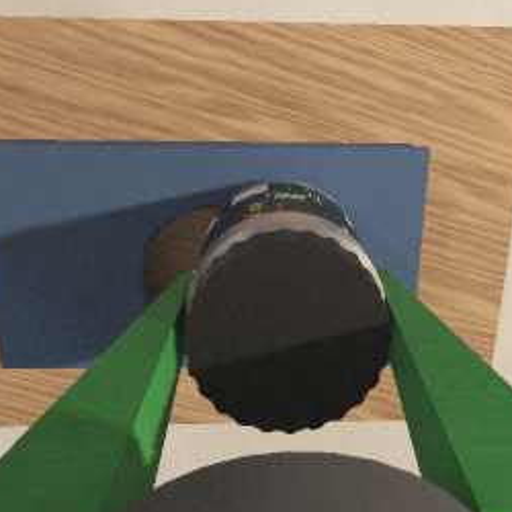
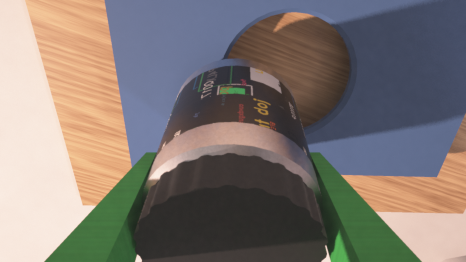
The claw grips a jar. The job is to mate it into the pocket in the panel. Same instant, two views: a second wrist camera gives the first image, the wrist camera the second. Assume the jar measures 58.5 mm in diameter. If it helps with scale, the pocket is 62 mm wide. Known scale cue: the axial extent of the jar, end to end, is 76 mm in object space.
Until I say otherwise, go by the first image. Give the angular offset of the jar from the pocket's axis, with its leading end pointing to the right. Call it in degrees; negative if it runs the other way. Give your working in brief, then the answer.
Leading end at (280, 250)
50 mm back along its center line: (284, 301)
If it were straight, that would be at (280, 316)
The difference has a component of 2.3 px to the right
At about 3.22 px/mm, that's 2.3 / 3.22 = 0.7 mm
Its tail end leans asin(0.7 / 50) = 1° that way, so its leading end points to the left
Answer: -1
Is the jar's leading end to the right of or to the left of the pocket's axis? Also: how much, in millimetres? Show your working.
Leading end at (280, 250), pocket at (219, 280)
Gap along the axis ≈ 5.4 mm
Pushed straight in, it lands at (280, 245)
Its miss has a component of 56.5 px to the right
Scale that way ≈ 2.48 px/mm
Offset = 56.5 / 2.48 = 22.8 mm
Answer: 22.8 mm right
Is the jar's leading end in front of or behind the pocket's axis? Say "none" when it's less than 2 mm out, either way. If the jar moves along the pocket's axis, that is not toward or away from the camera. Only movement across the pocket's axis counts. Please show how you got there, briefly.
The first image: leading end at (280, 250), pocket at (219, 280)
The second image: leading end at (235, 113), pocket at (287, 80)
Let g be the gap along the axis, d the offset away from the first image's camera, and s the offset to the right in the first image
s ≈ 22.8 mm
In the first image it looks -15.7 mm out along the axis: 0.46 g + 0.88 d - 0.09 s = -15.7
In the second image it looks 4.0 mm out along the axis: 0.38 g - 0.76 d - 0.52 s = 4.0
Solving: g = 5.2 mm, d = -18.2 mm
Answer: in front
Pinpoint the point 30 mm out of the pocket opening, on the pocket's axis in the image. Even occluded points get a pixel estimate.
(211, 318)
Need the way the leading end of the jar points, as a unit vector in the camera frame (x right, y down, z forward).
[-0.08, -0.24, 0.97]
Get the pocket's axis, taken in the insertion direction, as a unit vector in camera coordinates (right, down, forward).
[-0.05, -0.33, 0.94]
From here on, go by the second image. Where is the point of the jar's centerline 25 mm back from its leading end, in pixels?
(234, 144)
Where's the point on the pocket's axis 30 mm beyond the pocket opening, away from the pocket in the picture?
(299, 107)
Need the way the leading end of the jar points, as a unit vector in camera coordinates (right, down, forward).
[0.03, -0.58, 0.82]
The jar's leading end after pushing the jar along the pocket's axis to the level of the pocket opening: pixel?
(235, 108)
